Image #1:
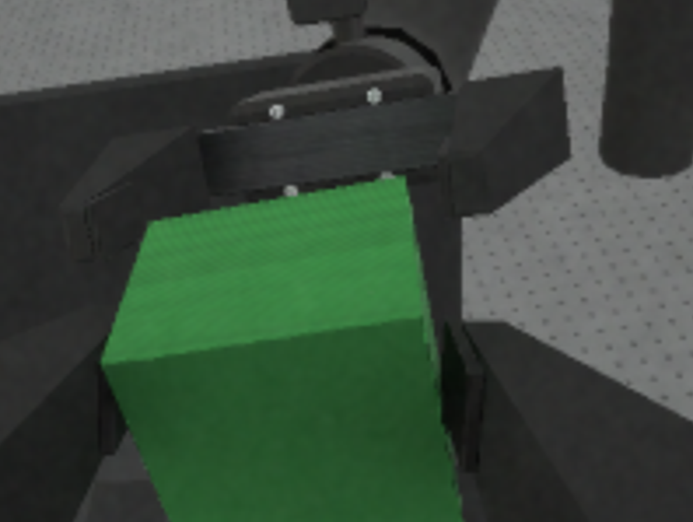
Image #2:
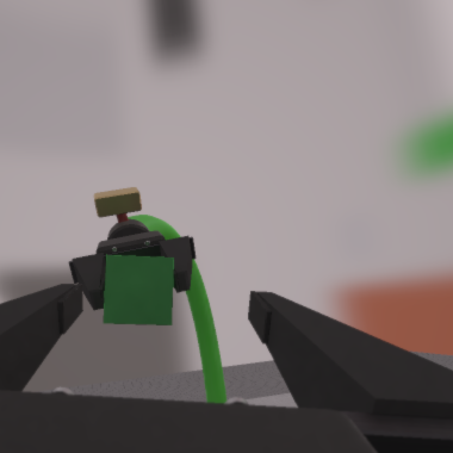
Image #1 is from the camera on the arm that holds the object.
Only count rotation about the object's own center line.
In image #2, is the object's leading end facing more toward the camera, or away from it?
Toward
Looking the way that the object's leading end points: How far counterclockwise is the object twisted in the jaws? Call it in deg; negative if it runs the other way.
+14
